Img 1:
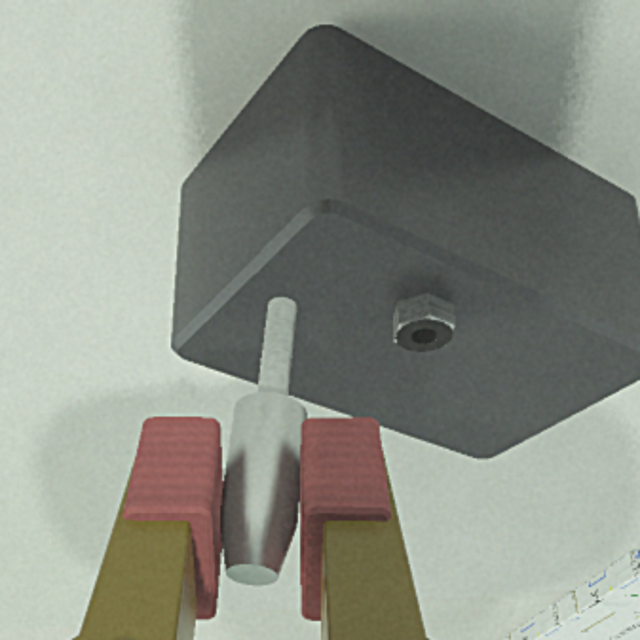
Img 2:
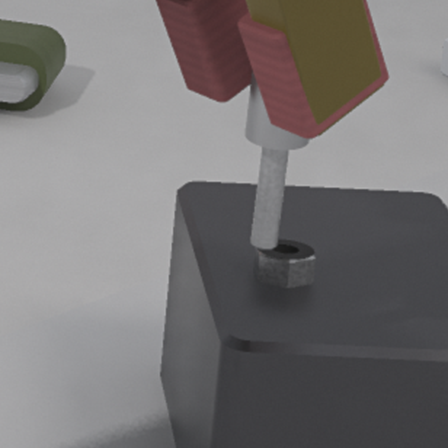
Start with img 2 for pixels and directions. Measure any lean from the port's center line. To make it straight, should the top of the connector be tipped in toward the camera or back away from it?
It should be tipped 6 degrees back away from the camera.

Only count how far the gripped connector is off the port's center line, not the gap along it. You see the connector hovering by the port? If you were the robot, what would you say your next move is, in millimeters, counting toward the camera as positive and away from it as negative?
-35.5 mm

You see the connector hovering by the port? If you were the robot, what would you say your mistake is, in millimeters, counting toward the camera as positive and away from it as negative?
+35.5 mm

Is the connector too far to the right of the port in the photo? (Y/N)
N

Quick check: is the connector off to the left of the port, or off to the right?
It's off to the left.
